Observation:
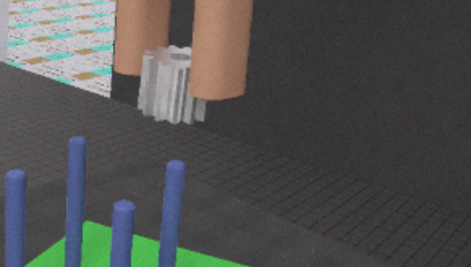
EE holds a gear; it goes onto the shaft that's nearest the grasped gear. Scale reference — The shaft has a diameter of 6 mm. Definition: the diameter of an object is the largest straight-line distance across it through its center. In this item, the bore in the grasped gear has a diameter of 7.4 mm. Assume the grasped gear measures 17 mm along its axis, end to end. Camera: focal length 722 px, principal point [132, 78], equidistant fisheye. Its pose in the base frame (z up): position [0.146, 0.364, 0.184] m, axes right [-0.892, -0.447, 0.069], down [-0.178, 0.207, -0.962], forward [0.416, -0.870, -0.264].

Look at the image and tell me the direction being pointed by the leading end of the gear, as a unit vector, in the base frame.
[0.05, -0.05, -1.00]
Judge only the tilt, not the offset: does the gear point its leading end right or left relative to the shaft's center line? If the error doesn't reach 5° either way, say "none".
none
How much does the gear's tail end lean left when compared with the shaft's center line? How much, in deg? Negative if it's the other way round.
-2
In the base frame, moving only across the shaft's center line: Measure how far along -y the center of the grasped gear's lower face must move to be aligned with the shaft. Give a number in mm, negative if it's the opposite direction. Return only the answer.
3
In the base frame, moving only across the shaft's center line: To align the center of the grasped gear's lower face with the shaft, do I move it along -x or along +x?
-x
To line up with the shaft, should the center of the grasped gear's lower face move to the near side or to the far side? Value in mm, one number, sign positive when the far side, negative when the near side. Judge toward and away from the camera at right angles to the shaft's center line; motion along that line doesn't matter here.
2
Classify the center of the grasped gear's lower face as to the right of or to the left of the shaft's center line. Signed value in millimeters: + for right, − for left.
-2
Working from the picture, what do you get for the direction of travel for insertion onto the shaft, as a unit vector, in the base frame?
[0.00, 0.00, -1.00]
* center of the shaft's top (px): [176, 163]
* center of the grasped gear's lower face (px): [174, 109]
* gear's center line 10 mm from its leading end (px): [177, 79]
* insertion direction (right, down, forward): [-0.07, 0.96, 0.26]
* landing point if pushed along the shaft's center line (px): [169, 164]
